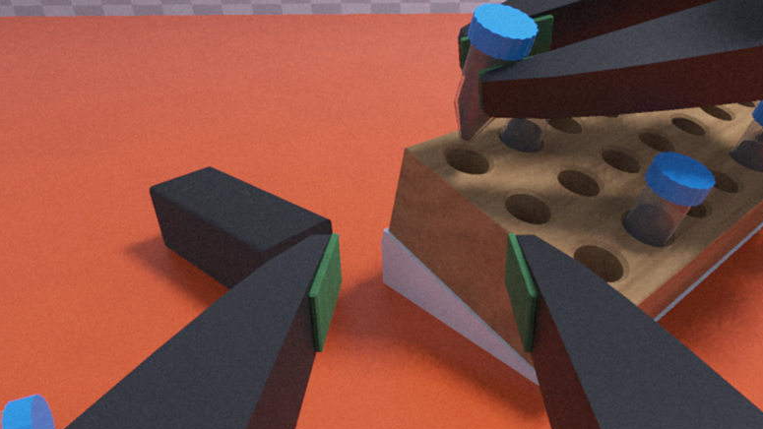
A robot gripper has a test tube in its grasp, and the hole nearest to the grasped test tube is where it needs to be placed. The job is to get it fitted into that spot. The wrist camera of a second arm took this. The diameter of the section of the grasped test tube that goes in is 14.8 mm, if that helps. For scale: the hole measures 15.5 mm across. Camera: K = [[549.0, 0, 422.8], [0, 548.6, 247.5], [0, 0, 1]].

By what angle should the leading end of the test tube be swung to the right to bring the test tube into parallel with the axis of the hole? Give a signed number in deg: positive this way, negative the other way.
3

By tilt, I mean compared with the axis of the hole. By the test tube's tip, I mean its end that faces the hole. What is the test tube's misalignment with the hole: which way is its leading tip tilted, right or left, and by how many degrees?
Left, 3 degrees

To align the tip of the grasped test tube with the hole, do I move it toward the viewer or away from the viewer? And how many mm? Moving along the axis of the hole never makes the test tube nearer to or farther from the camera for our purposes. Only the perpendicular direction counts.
2 mm away

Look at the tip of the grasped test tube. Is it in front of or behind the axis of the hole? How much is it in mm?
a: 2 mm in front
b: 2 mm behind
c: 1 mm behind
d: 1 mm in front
a

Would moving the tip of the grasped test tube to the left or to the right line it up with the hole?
Right

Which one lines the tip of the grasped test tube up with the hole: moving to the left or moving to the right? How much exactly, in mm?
3 mm right

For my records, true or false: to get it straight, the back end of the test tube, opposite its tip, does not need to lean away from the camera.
False

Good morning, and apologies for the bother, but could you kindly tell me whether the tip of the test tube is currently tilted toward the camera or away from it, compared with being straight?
Away
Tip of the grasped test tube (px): [465, 139]
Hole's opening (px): [468, 158]
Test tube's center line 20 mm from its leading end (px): [482, 88]
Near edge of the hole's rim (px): [465, 170]
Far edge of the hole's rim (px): [472, 147]
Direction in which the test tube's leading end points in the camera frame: [-0.21, 0.63, 0.75]
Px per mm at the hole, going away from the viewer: 1.6
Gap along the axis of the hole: 8 mm
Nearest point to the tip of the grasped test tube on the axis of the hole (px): [474, 139]
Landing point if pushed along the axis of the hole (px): [459, 159]
